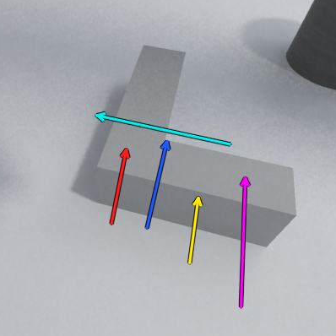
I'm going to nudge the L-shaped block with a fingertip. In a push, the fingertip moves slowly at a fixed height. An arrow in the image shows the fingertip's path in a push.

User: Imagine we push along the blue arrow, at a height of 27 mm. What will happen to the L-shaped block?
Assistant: It slides along with almost no turn.
